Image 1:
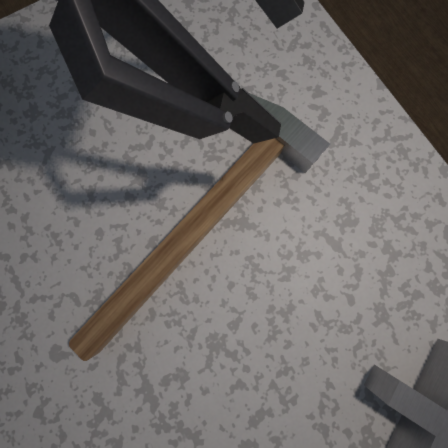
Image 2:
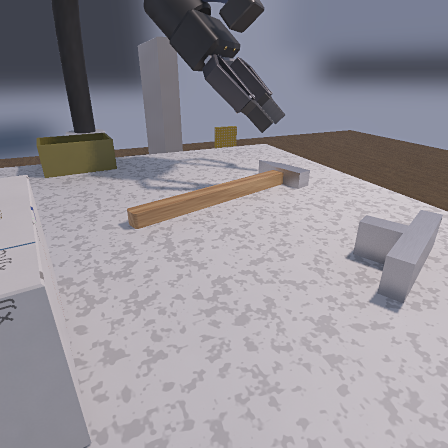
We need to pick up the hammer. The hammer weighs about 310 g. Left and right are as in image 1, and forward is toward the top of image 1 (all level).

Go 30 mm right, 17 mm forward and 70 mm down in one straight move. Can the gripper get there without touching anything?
No.
